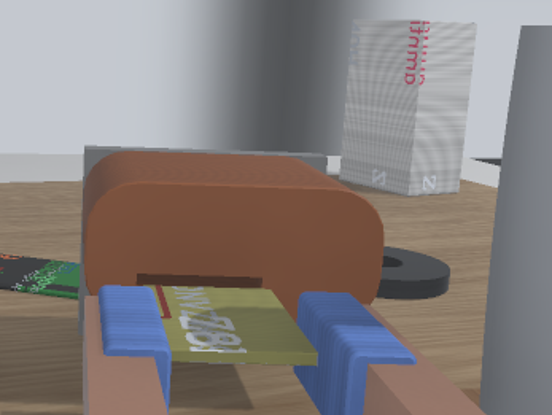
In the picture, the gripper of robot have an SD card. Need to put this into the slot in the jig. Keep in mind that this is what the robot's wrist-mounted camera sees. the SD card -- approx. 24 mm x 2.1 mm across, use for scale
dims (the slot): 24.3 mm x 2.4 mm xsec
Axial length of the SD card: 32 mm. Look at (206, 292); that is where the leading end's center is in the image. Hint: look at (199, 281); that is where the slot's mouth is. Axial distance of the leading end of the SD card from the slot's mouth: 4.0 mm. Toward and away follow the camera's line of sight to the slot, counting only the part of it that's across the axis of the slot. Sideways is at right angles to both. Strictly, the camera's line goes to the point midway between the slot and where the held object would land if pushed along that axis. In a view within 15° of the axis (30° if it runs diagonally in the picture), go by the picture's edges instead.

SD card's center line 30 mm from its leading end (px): (236, 352)
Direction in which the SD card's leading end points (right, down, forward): [-0.01, -0.16, 0.99]
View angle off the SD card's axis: 20°
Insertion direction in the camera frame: [-0.01, -0.16, 0.99]
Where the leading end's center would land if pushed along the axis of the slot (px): (203, 285)
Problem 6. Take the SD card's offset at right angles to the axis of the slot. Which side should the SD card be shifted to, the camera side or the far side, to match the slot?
The camera side, 1.1 mm.
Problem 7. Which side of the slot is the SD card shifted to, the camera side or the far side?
The far side, 1.1 mm.
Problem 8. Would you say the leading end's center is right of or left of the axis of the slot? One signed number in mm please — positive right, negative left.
0.3
